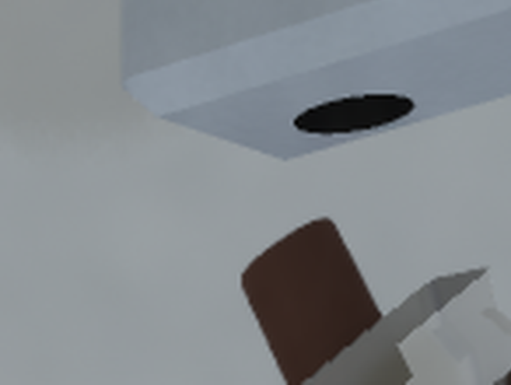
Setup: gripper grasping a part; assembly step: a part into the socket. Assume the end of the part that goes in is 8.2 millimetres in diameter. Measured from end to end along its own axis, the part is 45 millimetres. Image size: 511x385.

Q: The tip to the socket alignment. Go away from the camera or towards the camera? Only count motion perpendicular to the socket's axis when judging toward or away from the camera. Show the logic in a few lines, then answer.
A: Tip at [286, 249], socket at [354, 114]
Gap along the axis ≈ 4.2 mm
Pushed straight in, it lands at [282, 190]
Its miss has a component of 63.8 px away from the camera
Scale that way ≈ 3.52 px/mm
Offset = 63.8 / 3.52 = 18.1 mm
Answer: Towards
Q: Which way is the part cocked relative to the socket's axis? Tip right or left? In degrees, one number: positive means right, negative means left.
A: -23
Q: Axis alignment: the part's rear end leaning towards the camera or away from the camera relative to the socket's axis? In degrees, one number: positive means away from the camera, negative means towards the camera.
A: -2
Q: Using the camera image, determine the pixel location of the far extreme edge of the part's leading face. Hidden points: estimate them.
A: [288, 260]
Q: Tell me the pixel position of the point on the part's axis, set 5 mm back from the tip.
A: [316, 311]
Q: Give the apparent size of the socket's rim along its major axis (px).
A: 122 px
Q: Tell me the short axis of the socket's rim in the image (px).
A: 35 px
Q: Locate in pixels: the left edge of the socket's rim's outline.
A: [293, 123]
